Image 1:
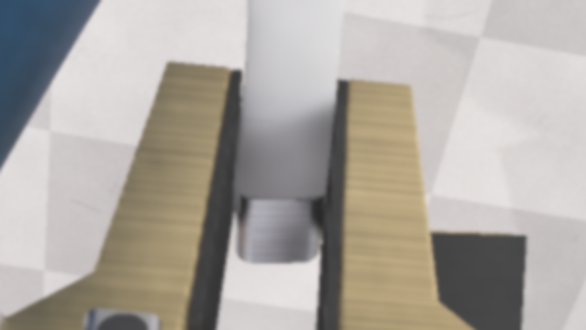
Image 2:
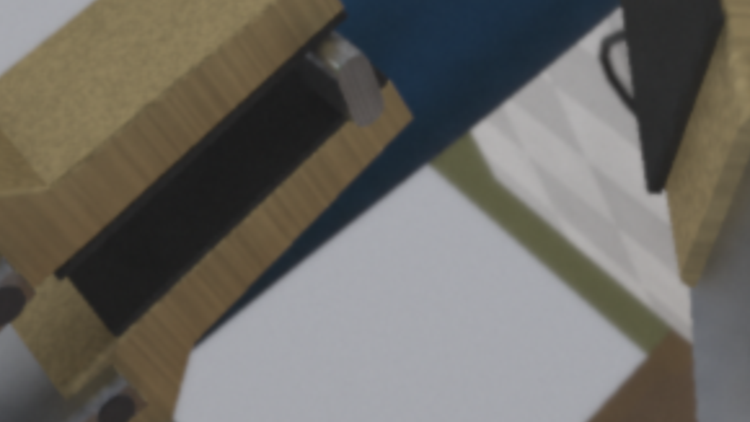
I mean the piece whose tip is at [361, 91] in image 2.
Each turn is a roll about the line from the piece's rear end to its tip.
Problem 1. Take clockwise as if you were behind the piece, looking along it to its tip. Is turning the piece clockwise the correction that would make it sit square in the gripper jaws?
yes
